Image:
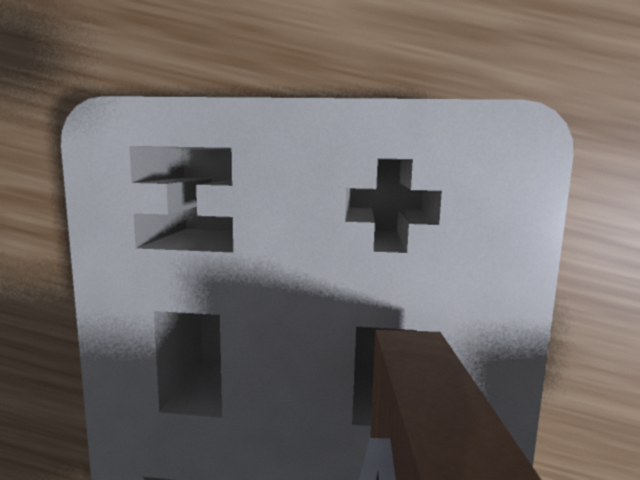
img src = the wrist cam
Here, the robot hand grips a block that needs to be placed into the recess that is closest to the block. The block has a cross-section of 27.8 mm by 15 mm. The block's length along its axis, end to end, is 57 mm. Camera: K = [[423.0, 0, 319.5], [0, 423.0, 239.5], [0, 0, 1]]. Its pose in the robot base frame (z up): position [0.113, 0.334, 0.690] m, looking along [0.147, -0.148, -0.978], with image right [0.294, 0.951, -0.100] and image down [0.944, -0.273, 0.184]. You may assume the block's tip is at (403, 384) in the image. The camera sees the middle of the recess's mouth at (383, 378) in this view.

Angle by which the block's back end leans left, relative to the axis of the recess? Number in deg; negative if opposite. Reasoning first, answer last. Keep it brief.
Tip at (403, 384)
20 mm back along its center line: (423, 438)
If it were straight, that would be at (413, 438)
The difference has a component of 9.5 px right
At about 5.27 px/mm, that's 9.5 / 5.27 = 1.8 mm
Its back end leans asin(1.8 / 20) = 5° that way, so its tip points left
Answer: -5

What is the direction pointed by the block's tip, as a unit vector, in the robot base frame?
[-0.03, -0.09, -1.00]

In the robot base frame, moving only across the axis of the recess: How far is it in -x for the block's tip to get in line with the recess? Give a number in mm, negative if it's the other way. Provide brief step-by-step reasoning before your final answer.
Move right ≈ -4.8 mm, along [0.14, 0.99, 0.00]
Move away from the camera ≈ 3.6 mm, along [0.99, -0.14, 0.00]
x: -4.8 × 0.14 + 3.6 × 0.99 = 2.9 mm
Answer: -2.9

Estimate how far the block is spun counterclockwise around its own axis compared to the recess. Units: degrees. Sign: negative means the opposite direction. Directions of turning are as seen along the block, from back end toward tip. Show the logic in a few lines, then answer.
Across its tip, its midline runs from (375, 383) to (431, 385)
Matched to the recess, that would run from (375, 383) to (431, 385)
So it's rolled about 0°
Answer: 0

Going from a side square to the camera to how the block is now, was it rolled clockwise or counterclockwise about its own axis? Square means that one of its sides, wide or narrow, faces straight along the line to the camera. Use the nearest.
Clockwise

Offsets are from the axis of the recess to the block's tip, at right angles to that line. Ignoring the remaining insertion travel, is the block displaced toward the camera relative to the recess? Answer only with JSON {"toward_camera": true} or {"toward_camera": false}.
{"toward_camera": true}
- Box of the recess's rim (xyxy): [352, 326, 416, 429]
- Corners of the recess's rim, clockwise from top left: (355, 326), (416, 329), (410, 429), (352, 424)
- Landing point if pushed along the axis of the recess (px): (400, 364)
